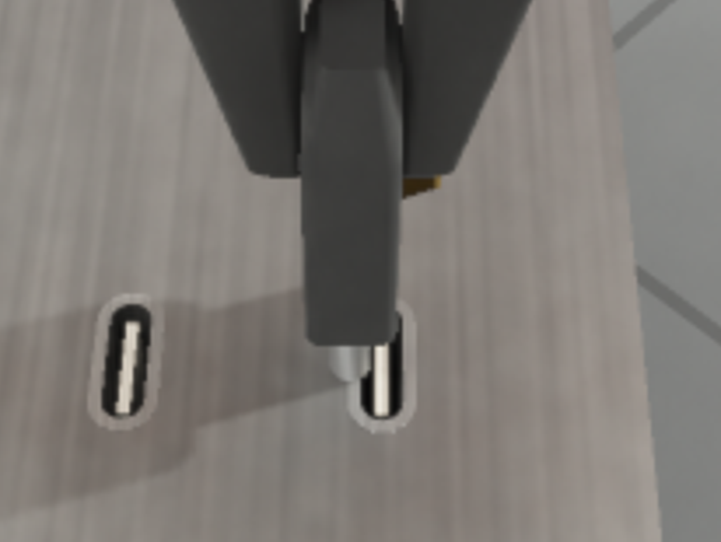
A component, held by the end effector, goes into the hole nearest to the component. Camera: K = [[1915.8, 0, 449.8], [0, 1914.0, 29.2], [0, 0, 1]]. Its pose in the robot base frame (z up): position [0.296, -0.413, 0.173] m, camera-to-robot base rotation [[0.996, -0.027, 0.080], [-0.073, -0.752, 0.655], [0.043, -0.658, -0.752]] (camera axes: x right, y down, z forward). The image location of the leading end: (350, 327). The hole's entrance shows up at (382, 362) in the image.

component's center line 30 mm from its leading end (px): (352, 22)
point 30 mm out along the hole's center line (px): (391, 60)
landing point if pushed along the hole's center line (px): (350, 328)
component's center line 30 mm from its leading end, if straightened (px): (352, 22)
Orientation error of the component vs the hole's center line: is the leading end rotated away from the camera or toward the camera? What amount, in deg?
0 deg
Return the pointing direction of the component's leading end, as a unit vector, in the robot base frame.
[0.00, 0.00, -1.00]
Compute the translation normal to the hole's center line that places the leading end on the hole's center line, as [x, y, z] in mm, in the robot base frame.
[1.9, -2.6, 0.0]
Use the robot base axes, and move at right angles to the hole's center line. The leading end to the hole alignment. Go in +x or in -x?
+x
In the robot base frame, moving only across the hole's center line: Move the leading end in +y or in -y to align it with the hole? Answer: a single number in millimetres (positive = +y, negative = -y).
-2.6
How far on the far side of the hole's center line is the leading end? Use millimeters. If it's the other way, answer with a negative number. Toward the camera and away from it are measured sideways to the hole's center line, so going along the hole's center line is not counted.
2.5
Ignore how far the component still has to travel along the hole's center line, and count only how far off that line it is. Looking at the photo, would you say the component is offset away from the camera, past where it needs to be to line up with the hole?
Yes
